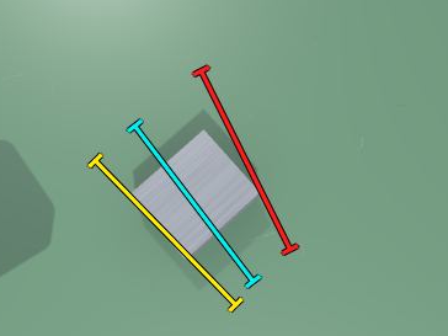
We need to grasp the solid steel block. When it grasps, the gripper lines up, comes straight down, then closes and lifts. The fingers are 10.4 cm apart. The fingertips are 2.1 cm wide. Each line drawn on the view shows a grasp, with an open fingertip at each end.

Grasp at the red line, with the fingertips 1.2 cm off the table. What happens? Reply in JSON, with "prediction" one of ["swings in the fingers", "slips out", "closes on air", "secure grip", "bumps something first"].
{"prediction": "slips out"}
